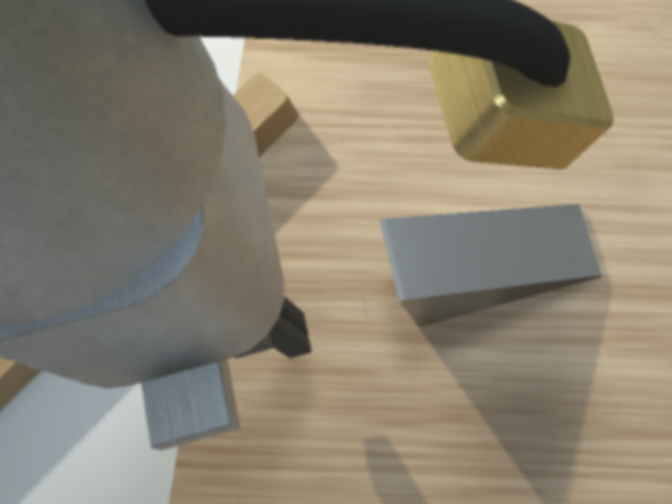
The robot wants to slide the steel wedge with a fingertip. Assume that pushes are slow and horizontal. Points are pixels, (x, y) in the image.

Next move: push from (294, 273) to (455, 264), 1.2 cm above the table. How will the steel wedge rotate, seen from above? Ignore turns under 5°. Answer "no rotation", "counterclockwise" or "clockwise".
no rotation
